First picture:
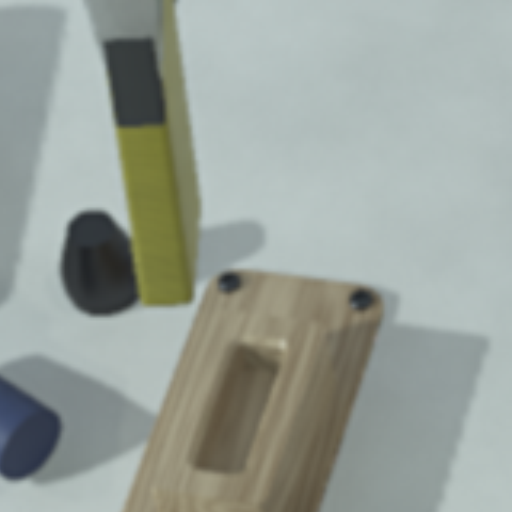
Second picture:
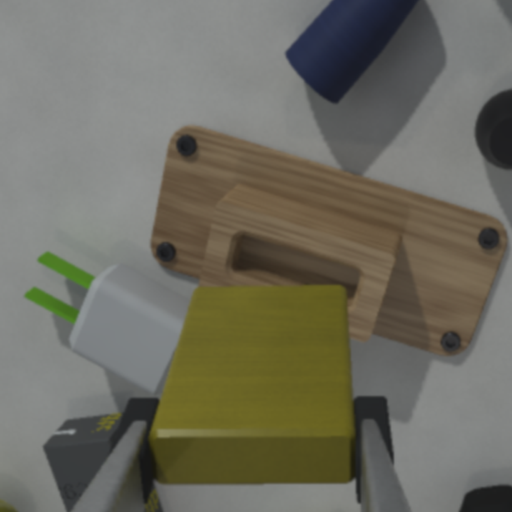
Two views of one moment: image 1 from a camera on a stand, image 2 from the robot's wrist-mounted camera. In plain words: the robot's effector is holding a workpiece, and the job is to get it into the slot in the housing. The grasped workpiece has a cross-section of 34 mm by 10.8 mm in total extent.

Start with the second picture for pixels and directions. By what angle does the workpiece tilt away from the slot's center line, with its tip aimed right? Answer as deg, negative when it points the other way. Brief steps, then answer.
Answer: Tip at (270, 306)
50 mm back along its center line: (257, 413)
If it were straight, that would be at (209, 401)
The difference has a component of 47.4 px right
At about 5.44 px/mm, that's 47.4 / 5.44 = 8.7 mm
Its rear end leans asin(8.7 / 50) = 10° that way, so its tip points left
Answer: -10
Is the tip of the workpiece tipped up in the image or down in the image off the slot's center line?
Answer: Up
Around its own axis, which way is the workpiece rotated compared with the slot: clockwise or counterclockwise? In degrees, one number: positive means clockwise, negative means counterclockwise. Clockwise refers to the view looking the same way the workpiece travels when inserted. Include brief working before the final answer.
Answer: Across its tip, its midline runs from (198, 307) to (342, 306)
Matched to the slot, that would run from (199, 289) to (339, 323)
So it's rolled about 15° counterclockwise
Answer: -15
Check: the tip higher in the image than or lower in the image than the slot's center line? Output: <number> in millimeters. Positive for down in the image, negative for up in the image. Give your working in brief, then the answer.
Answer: Tip at (270, 306), slot at (293, 273)
Gap along the axis ≈ 46.4 mm
Pushed straight in, it lands at (308, 247)
Its miss has a component of 26.4 px up in the image
Scale that way ≈ 3.64 px/mm
Offset = 26.4 / 3.64 = 7.3 mm
Answer: -7.3
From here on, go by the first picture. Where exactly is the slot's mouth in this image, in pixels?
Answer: (239, 403)
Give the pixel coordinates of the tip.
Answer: (172, 255)
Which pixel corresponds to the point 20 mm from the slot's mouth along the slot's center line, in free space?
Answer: (225, 347)
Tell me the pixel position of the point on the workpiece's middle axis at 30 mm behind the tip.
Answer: (156, 141)
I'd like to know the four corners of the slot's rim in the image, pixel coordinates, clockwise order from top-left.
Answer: (236, 338), (286, 344), (241, 471), (190, 464)
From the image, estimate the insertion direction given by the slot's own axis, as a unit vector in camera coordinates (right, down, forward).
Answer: [0.05, 0.66, 0.75]
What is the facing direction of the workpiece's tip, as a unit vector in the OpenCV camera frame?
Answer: [0.02, 0.78, 0.62]
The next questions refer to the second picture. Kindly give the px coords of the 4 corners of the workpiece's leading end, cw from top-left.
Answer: (197, 289), (342, 287), (342, 324), (199, 326)
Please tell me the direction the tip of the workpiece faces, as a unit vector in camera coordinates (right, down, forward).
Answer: [0.03, -0.50, 0.86]
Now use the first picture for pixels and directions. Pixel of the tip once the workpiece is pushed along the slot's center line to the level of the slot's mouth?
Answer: (206, 391)
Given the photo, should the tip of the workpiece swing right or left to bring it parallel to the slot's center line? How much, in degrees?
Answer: Right, 4 deg
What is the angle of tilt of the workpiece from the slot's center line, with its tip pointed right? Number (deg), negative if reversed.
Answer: -4
